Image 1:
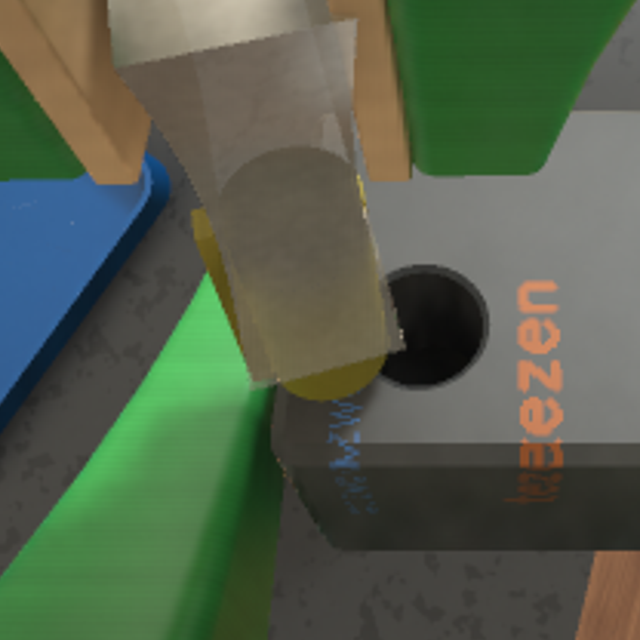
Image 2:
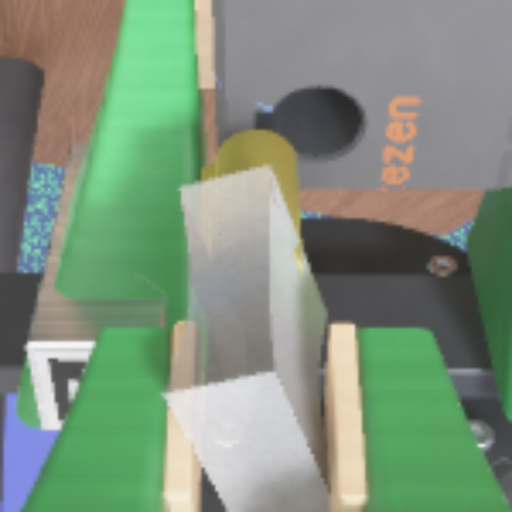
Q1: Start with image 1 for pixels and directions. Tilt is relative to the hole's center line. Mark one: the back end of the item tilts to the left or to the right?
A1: right
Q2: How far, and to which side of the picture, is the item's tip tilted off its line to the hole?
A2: 2° to the left
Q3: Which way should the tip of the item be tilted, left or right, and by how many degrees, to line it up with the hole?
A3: Right, 2 degrees
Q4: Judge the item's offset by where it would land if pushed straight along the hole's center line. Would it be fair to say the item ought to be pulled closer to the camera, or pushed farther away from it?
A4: pushed
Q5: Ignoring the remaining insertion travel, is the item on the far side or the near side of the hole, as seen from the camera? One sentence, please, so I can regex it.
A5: It is on the near side.
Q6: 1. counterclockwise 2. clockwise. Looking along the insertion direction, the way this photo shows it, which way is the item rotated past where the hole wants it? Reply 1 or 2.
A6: 1
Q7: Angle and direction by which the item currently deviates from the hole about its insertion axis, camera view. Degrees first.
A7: 18° counterclockwise
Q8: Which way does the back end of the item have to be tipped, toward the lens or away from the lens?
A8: Toward the lens
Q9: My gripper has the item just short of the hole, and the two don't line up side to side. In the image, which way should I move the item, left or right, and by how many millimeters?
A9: Right, 7.3 mm
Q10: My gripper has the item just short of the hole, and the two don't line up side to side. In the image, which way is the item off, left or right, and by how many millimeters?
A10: Left, 7.3 mm
